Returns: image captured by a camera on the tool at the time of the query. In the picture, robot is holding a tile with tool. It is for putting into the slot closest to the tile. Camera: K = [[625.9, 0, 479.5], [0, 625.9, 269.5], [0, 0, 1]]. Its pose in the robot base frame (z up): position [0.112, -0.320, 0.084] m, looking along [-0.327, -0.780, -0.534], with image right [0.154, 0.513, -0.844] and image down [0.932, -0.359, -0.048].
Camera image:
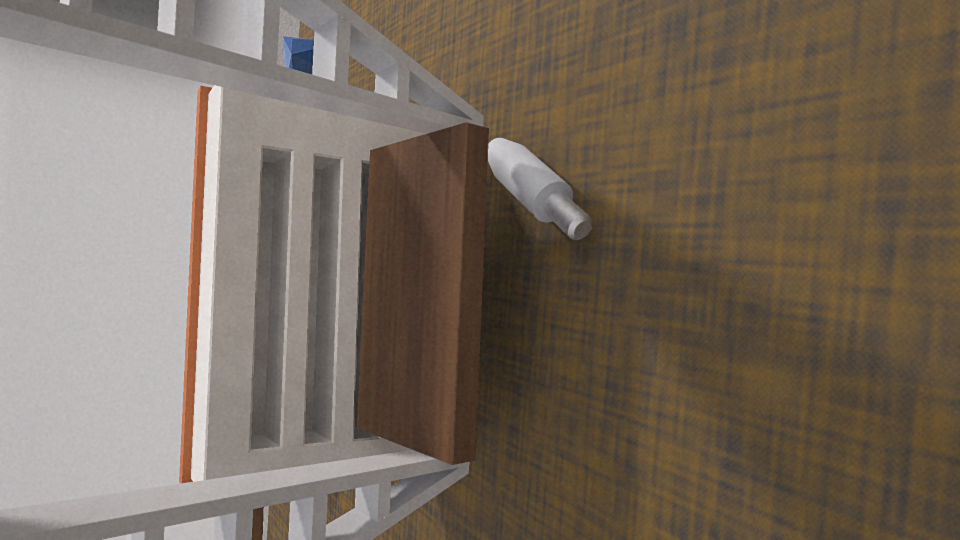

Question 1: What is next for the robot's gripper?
Tilt the tile's rear end 8° closer to the camera, pivoting on its leading end. Shift the tile 2.6 mm down in the image. Then push it straight in.
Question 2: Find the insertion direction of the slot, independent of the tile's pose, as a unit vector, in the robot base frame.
[-0.33, -0.95, 0.00]
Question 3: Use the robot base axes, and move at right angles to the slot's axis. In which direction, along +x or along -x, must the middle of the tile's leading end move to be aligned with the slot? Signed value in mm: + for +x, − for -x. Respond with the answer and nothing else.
2.4
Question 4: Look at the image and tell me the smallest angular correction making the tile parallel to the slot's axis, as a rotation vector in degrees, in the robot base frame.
[7, -3, 2]
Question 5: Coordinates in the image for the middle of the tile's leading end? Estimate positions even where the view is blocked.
(373, 288)
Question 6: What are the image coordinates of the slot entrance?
(371, 299)
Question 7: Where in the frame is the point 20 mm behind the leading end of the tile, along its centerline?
(423, 290)
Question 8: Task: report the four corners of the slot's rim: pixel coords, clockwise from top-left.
(363, 162), (387, 165), (379, 437), (354, 439)
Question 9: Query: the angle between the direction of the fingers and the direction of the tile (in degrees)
90
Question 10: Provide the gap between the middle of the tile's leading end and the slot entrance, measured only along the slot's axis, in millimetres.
1.3
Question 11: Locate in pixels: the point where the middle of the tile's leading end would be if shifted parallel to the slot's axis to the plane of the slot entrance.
(371, 288)
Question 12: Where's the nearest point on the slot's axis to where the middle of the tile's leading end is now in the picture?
(373, 299)
